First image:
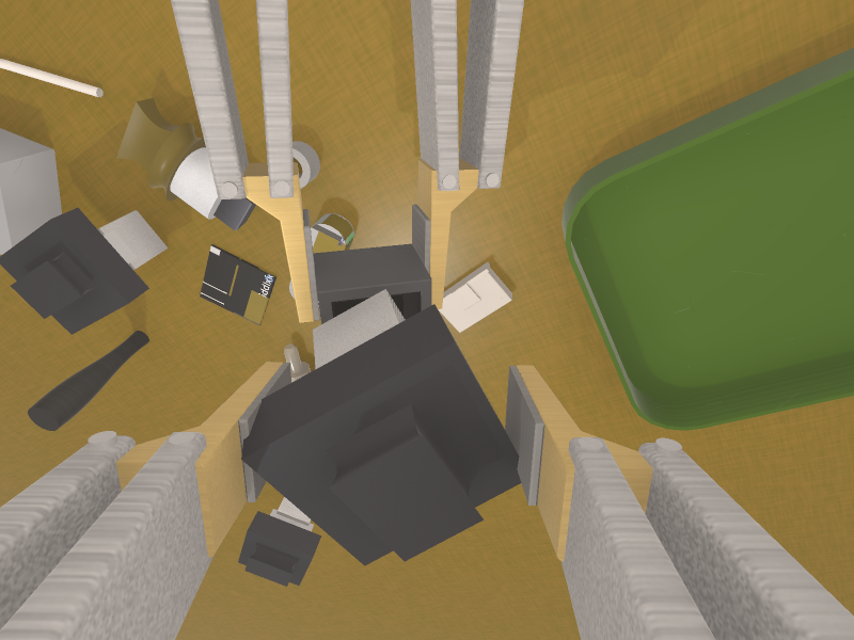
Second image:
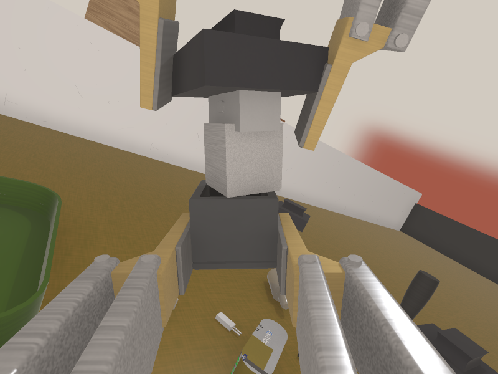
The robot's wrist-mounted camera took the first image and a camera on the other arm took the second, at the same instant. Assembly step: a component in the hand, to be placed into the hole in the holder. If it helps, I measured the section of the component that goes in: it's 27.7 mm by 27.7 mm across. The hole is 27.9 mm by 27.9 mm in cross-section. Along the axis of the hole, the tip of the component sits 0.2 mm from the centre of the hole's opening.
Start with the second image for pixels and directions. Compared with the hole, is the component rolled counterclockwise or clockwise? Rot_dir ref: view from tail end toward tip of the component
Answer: Counterclockwise
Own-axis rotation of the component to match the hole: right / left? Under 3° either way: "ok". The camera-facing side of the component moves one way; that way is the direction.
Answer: Left
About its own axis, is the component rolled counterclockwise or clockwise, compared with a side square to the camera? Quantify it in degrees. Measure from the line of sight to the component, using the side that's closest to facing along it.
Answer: 26° counterclockwise
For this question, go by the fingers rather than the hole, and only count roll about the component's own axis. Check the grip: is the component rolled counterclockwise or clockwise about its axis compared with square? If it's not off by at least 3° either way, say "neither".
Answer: Counterclockwise
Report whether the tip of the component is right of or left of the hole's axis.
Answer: Right
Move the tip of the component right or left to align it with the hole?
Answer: Left
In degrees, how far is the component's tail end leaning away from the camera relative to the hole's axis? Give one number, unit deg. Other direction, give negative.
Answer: 0
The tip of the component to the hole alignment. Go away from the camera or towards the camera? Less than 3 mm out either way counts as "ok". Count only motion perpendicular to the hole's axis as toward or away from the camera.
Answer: ok
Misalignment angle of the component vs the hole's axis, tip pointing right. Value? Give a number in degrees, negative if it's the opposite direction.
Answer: 0
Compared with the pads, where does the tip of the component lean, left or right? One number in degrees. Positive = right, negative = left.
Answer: 14
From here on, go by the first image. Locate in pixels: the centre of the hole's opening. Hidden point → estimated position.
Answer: (379, 334)
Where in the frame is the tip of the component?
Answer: (369, 336)
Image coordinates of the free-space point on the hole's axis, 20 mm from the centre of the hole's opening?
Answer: (389, 368)
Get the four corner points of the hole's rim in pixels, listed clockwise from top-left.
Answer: (334, 304), (417, 294), (419, 360), (342, 372)
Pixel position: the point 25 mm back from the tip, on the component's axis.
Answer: (380, 380)
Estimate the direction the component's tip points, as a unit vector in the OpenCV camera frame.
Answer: [-0.24, -0.50, 0.83]
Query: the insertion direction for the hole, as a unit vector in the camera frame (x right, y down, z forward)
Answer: [-0.24, -0.50, 0.83]
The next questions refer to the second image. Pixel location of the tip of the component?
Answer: (242, 187)
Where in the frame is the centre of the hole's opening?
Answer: (234, 188)
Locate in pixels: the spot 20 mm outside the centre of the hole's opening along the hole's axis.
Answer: (234, 146)
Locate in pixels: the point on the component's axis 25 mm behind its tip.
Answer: (241, 135)
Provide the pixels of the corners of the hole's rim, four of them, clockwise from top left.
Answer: (209, 181), (261, 181), (265, 195), (202, 196)
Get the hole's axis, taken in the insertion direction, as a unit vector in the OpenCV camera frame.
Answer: [0.00, 0.97, 0.24]
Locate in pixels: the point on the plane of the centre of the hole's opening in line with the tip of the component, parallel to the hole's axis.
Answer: (242, 187)
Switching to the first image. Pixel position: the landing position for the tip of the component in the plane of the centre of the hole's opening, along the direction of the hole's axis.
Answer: (369, 336)
